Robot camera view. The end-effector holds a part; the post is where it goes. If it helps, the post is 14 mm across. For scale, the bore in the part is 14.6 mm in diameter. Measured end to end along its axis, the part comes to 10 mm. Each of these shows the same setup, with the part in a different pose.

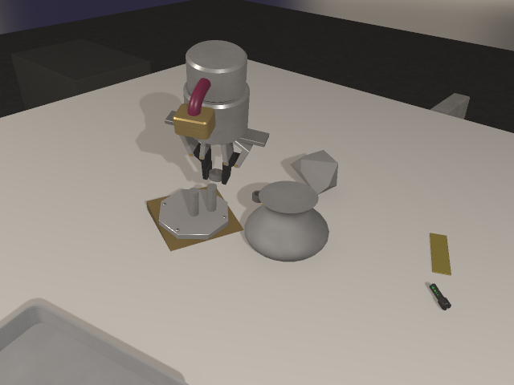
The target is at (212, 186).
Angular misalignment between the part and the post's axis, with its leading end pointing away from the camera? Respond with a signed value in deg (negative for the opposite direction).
-10
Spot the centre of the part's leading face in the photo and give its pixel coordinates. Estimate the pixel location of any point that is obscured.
(216, 178)
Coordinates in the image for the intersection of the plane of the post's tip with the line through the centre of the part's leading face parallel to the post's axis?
(215, 185)
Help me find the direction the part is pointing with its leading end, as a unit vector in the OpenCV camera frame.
[-0.14, 0.86, 0.49]
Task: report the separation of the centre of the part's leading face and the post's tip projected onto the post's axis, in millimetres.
11.9 mm

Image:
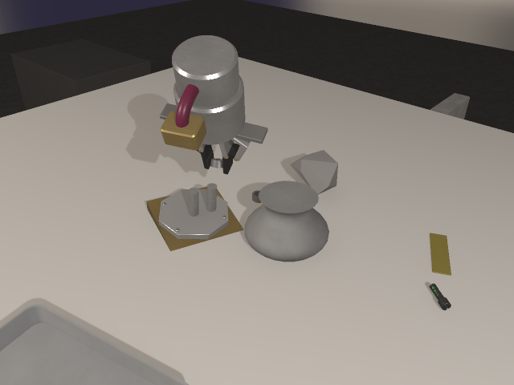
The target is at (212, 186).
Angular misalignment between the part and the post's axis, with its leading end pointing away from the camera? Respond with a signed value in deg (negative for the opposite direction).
-28
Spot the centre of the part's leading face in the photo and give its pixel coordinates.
(218, 166)
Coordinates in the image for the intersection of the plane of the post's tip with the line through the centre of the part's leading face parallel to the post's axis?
(217, 185)
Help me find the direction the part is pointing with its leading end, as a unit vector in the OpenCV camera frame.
[-0.10, 0.98, 0.20]
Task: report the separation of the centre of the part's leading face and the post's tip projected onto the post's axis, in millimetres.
33.9 mm

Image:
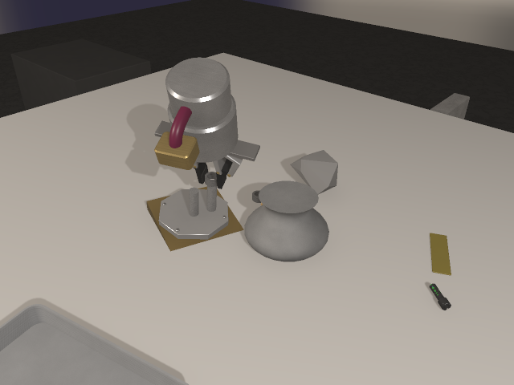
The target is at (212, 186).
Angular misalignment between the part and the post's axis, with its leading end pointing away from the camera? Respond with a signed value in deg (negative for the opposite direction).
0
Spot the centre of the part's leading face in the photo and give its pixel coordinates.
(212, 182)
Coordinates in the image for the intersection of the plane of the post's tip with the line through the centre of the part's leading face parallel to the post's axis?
(212, 186)
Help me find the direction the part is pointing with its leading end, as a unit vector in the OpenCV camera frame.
[-0.08, 0.76, 0.64]
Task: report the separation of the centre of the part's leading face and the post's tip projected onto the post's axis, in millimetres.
7.5 mm

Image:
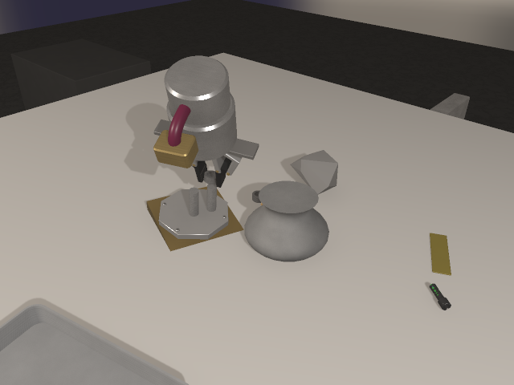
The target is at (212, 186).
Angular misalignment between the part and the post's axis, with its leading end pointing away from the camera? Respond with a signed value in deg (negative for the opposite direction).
-7
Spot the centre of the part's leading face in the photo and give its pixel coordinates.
(211, 180)
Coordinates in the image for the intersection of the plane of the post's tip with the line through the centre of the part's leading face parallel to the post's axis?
(211, 185)
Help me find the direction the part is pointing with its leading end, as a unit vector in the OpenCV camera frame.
[-0.18, 0.83, 0.54]
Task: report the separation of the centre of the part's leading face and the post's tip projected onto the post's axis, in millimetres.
9.1 mm

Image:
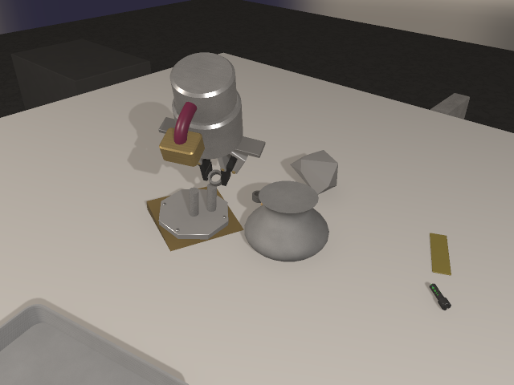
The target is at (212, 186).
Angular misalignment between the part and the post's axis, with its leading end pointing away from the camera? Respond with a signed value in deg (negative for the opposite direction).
+31
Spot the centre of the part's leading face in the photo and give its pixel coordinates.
(216, 179)
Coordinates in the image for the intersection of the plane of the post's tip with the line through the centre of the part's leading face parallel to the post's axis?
(216, 187)
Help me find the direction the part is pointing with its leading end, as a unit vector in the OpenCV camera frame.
[0.09, 0.32, 0.94]
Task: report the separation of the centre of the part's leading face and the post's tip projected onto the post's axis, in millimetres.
14.3 mm

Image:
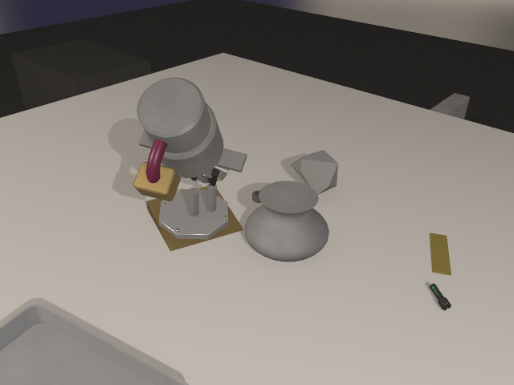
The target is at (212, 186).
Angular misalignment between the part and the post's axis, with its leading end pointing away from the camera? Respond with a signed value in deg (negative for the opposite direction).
+3
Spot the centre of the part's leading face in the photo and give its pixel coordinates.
(204, 178)
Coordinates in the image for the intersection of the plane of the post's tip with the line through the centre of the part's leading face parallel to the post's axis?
(204, 187)
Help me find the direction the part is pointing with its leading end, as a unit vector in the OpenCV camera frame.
[-0.25, 0.71, 0.66]
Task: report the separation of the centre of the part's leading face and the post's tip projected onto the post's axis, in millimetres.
17.5 mm

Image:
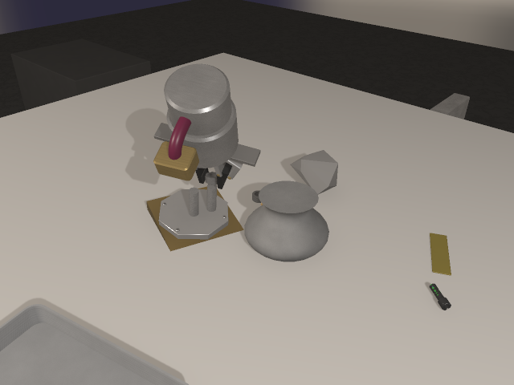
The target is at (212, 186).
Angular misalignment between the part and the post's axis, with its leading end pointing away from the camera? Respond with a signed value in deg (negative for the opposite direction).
-13
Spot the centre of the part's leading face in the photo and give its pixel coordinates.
(212, 181)
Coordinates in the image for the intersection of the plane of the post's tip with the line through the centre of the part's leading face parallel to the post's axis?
(212, 187)
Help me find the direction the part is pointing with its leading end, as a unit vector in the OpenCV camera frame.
[-0.08, 0.89, 0.44]
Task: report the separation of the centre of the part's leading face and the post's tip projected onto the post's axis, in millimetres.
10.7 mm

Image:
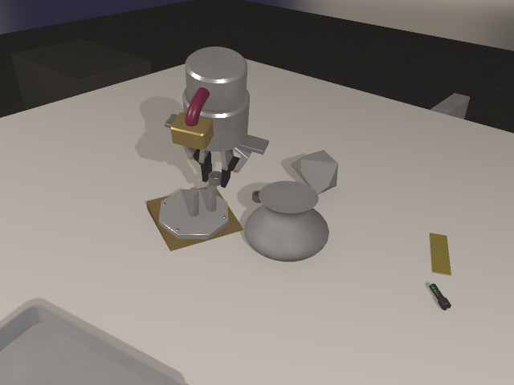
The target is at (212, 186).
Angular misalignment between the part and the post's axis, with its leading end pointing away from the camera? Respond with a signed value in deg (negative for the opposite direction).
0
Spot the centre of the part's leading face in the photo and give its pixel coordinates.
(215, 181)
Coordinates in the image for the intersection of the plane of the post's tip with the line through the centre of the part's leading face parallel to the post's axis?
(215, 185)
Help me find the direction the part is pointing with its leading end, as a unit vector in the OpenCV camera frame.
[-0.08, 0.76, 0.64]
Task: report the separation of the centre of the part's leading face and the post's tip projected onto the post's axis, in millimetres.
8.2 mm
